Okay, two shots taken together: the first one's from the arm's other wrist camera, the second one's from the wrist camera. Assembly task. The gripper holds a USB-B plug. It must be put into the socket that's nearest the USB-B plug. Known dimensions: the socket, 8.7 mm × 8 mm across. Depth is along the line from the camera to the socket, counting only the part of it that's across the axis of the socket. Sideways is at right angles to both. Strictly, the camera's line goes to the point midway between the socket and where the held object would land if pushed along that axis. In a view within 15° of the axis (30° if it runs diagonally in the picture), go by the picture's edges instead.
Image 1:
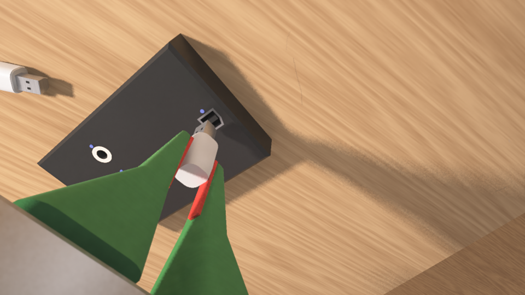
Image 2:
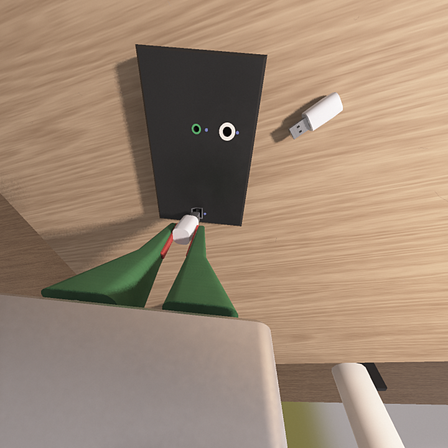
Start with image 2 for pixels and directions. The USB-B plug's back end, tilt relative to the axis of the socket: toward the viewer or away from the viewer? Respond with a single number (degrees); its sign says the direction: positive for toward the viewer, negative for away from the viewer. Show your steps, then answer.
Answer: Tip at (195, 216)
30 mm back along its center line: (182, 235)
If it were straight, that would be at (186, 238)
The difference has a component of 0.9 px toward the viewer
At about 1.14 px/mm, that's 0.9 / 1.14 = 0.8 mm
Its back end leans asin(0.8 / 30) = 2° that way, so its tip points away from the viewer
=> 2
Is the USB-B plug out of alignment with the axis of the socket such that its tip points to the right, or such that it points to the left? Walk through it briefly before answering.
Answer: Tip at (195, 216)
30 mm back along its center line: (182, 235)
If it were straight, that would be at (186, 238)
The difference has a component of 5.2 px to the left
At about 1.49 px/mm, that's 5.2 / 1.49 = 3.5 mm
Its back end leans asin(3.5 / 30) = 7° that way, so its tip points to the right
=> Right
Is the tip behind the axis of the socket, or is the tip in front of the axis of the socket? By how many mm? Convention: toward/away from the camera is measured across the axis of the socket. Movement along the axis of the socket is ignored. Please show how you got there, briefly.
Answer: Image 2: tip at (195, 216), socket at (197, 212)
Image 1: tip at (207, 128), socket at (211, 121)
Let g be the gap along the axis, d the offset away from image 2's camera, and s the offset to the right in image 2
s ≈ -0.3 mm
In image 2 it looks 2.9 mm out along the axis: 0.52 g + 0.85 d = 2.9
In image 1 it looks 4.3 mm out along the axis: 0.51 g - 0.61 d - 0.61 s = 4.3
Solving: g = 7.0 mm, d = -0.9 mm
=> 0.9 mm in front
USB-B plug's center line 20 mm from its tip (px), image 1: (198, 155)
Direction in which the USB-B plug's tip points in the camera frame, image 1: [0.06, -0.63, 0.77]
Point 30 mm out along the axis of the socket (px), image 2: (189, 233)
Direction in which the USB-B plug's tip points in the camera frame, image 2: [0.16, -0.47, 0.87]
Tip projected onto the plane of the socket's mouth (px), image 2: (197, 211)
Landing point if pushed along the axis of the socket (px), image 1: (210, 121)
